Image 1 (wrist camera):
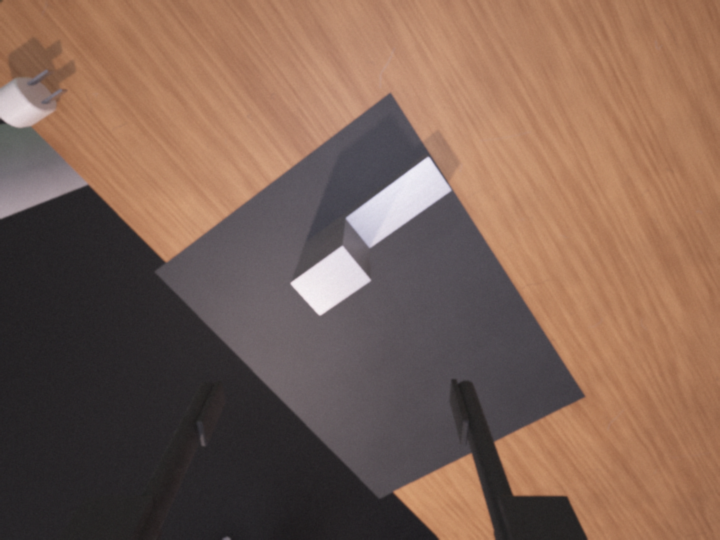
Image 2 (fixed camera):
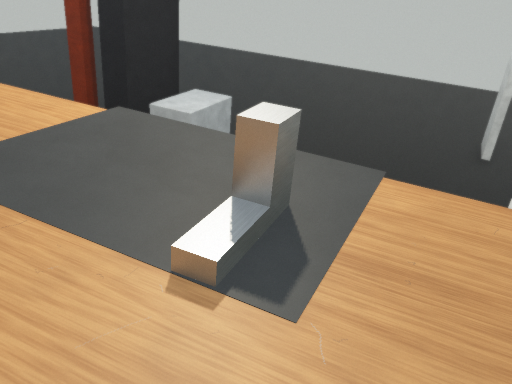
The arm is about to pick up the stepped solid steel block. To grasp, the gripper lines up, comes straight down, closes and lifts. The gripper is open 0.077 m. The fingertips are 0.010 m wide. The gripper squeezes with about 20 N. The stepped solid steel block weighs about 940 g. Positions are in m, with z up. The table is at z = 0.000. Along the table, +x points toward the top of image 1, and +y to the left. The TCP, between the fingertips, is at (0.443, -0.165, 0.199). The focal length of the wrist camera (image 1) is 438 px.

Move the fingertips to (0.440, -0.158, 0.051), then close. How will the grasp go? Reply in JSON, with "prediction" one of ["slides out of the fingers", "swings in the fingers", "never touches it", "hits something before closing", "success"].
{"prediction": "slides out of the fingers"}

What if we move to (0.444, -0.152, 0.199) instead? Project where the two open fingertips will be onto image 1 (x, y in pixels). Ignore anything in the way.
(183, 388) and (409, 387)

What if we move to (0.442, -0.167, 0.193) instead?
(233, 380) and (450, 379)
